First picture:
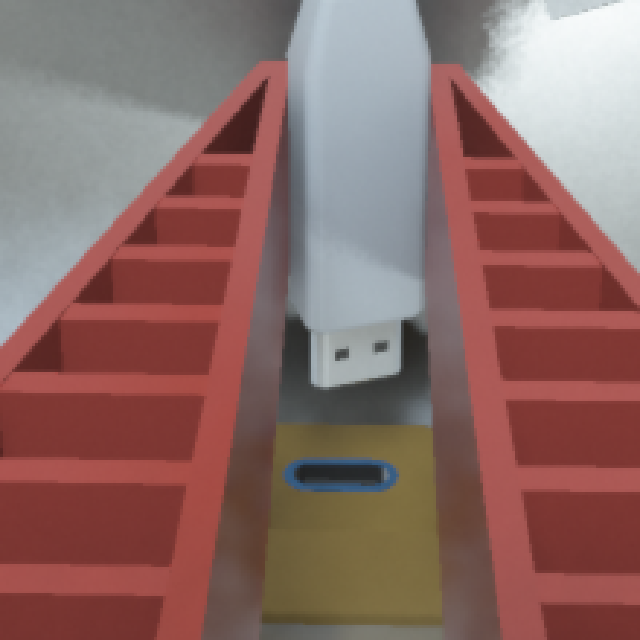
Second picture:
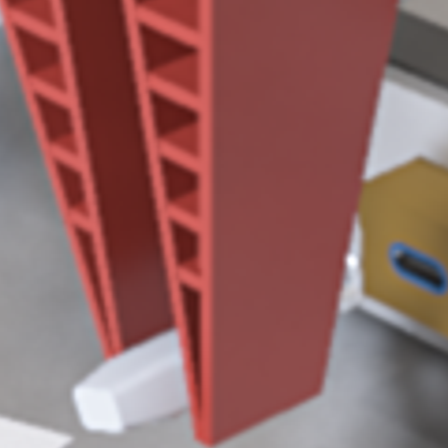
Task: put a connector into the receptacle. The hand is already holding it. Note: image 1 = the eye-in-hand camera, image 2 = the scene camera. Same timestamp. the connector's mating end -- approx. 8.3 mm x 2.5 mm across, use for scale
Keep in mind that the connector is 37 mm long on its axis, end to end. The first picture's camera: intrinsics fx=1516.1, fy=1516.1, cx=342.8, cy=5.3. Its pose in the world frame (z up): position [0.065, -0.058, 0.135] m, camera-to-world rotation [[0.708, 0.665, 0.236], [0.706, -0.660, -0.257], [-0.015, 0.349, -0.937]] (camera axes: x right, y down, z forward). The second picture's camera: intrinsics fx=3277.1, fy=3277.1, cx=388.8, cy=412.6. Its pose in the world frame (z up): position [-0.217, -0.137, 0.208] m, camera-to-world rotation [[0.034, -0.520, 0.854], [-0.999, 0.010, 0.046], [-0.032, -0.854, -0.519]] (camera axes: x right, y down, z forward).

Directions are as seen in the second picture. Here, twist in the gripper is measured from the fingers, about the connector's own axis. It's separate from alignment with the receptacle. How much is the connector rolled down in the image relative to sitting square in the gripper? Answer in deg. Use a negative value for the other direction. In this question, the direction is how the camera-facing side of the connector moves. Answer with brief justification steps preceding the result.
Across its tip, its midline runs from (339, 283) to (345, 303)
Square in the fingers, that would run from (342, 284) to (342, 302)
So it's rolled about 20° up in the image
Final answer: -20
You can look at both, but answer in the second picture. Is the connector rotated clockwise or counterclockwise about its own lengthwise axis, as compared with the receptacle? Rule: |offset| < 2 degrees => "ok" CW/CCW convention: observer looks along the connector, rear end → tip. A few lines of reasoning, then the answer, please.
Across its tip, its midline runs from (339, 283) to (345, 303)
Matched to the receptacle, that would run from (342, 284) to (342, 302)
So it's rolled about 20° counterclockwise
Final answer: Counterclockwise
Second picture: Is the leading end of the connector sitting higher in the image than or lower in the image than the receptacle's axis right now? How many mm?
1.2 mm higher
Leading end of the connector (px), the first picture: (356, 375)
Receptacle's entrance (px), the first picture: (340, 474)
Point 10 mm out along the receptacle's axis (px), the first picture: (341, 382)
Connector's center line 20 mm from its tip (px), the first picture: (357, 172)
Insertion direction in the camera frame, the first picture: [-0.01, 0.94, 0.35]
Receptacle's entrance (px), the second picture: (418, 268)
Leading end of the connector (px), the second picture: (342, 293)
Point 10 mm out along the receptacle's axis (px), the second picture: (356, 298)
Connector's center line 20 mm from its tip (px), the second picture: (212, 355)
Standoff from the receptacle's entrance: 11.1 mm
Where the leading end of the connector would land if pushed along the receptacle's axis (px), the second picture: (411, 261)
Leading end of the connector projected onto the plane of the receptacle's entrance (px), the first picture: (354, 478)
